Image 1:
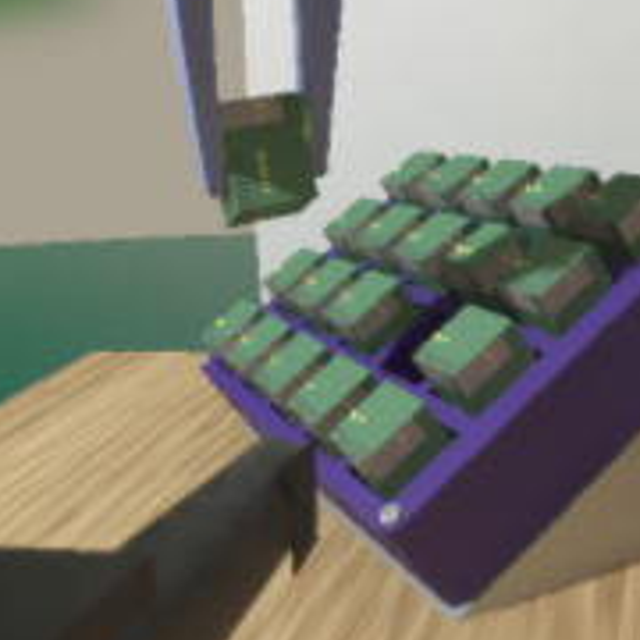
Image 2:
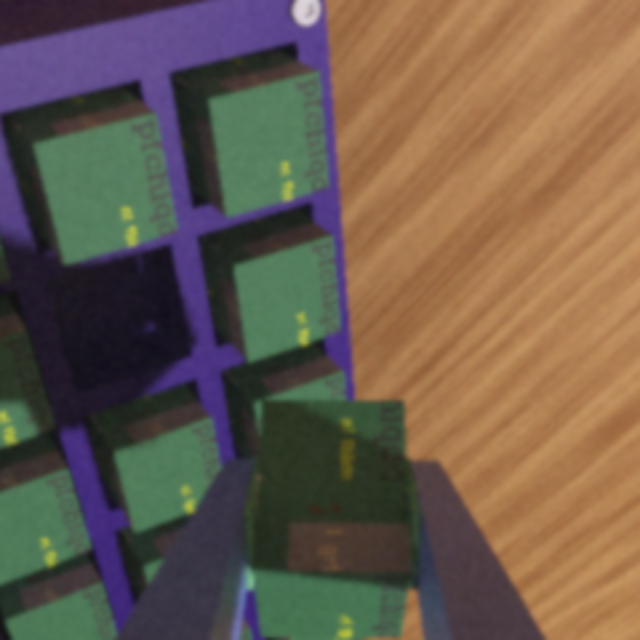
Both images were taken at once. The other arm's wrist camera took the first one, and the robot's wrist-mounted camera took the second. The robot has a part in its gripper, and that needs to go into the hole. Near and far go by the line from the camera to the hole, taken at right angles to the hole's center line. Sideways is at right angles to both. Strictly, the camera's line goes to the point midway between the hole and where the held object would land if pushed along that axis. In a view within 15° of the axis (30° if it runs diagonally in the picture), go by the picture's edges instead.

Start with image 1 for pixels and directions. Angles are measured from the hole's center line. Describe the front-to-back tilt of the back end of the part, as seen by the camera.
Leaning away from the camera
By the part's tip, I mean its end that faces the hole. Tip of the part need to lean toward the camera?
No
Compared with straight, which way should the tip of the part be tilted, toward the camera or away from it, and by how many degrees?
Away from the camera, 28°
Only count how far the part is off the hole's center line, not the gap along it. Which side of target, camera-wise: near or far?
Near.
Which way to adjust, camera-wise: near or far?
Far.
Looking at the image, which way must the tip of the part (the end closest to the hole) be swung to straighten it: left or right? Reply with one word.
right
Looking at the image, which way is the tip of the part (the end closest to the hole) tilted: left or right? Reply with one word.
left
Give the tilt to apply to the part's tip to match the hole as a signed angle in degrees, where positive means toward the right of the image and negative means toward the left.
+22°
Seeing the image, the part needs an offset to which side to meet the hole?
The right
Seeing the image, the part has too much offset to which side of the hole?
The left
